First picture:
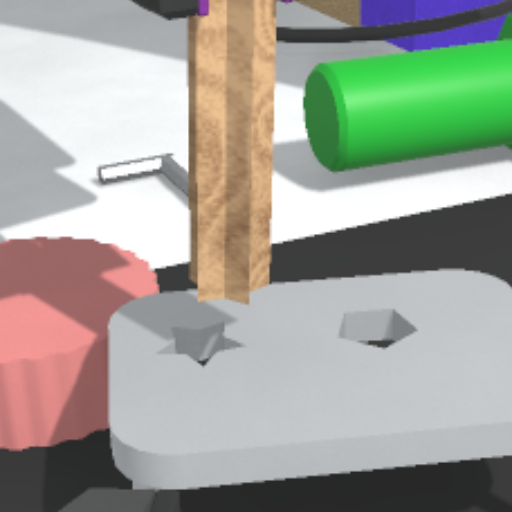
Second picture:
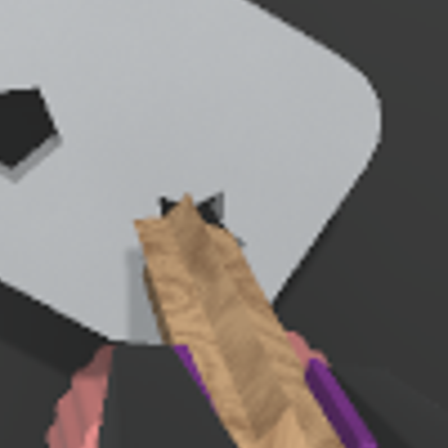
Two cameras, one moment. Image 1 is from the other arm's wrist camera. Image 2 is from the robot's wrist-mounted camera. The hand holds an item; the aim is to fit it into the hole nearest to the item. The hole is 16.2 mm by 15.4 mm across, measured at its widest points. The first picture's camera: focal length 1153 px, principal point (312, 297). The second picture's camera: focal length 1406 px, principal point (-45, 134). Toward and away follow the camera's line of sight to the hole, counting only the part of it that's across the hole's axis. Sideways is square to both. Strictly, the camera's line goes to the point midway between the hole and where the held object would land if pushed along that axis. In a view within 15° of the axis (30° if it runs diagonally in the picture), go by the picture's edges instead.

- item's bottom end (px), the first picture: (227, 287)
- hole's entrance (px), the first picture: (200, 342)
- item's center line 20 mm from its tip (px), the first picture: (228, 181)
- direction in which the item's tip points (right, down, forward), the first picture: [-0.04, 0.89, 0.46]
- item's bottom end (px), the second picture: (179, 241)
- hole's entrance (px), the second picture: (193, 235)
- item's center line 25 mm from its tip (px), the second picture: (206, 307)
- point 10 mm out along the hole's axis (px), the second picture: (207, 259)
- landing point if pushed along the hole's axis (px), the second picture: (165, 215)
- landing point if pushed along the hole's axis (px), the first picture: (230, 341)

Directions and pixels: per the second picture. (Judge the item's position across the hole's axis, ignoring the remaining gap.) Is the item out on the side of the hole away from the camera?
No

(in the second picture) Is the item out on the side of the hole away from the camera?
No

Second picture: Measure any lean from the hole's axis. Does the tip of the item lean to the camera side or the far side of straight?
It leans to the far side, by 2°.

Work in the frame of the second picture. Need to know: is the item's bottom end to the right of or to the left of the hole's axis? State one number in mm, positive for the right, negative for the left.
-2.2

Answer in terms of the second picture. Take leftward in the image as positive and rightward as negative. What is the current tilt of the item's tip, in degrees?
-2°

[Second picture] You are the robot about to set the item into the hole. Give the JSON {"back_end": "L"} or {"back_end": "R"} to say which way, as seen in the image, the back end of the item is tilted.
{"back_end": "L"}

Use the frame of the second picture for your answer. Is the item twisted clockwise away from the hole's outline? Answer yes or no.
No

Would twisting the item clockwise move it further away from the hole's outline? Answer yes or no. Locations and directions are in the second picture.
No

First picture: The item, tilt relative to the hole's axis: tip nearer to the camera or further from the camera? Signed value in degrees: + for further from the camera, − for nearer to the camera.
-1

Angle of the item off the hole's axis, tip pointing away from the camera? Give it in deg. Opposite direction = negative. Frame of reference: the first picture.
-1
